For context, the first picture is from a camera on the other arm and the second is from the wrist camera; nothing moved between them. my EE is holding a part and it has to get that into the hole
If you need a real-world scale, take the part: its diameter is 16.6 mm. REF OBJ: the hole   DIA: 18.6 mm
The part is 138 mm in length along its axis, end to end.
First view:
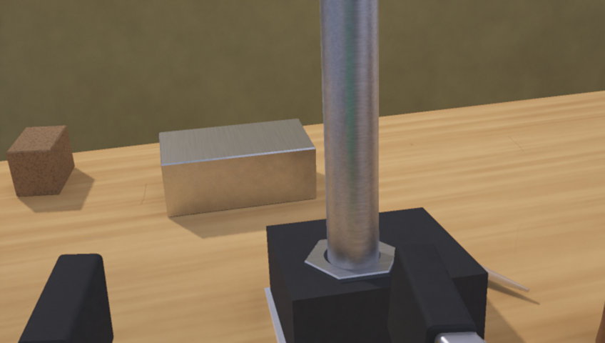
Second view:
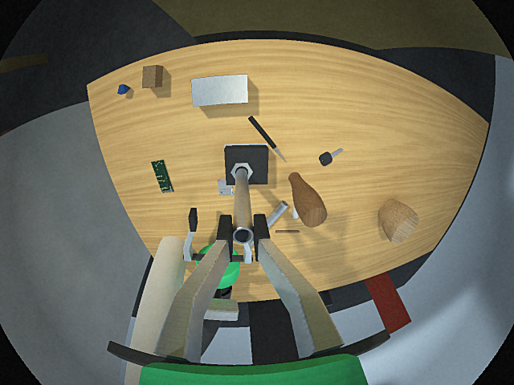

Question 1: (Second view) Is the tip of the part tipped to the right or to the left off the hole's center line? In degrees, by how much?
0 degrees
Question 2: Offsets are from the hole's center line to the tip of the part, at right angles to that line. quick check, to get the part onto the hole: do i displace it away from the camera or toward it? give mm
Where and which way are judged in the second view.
toward the camera, 2.1 mm
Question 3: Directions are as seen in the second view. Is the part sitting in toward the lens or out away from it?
out
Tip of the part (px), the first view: (353, 257)
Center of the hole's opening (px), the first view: (352, 254)
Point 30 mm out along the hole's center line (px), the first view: (350, 167)
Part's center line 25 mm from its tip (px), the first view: (352, 184)
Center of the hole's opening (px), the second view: (241, 172)
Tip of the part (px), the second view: (241, 173)
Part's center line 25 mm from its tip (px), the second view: (241, 180)
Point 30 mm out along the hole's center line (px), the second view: (241, 180)
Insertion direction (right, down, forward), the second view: [-0.08, -0.43, 0.90]
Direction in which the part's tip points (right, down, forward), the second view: [-0.08, -0.43, 0.90]
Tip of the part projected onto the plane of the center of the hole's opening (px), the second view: (241, 173)
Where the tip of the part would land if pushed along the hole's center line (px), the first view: (353, 257)
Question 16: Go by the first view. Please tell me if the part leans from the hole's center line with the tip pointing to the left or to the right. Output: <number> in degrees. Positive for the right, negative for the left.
0
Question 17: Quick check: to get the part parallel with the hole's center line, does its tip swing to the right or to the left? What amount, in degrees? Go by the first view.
0 degrees
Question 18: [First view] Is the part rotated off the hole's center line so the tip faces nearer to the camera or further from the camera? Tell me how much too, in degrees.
0 degrees
